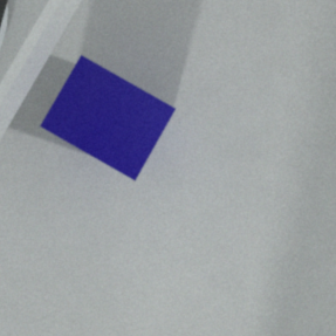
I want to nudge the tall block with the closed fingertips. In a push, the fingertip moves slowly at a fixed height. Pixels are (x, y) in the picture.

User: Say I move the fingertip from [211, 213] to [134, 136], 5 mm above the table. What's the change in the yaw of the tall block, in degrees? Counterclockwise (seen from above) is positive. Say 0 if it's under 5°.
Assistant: 0
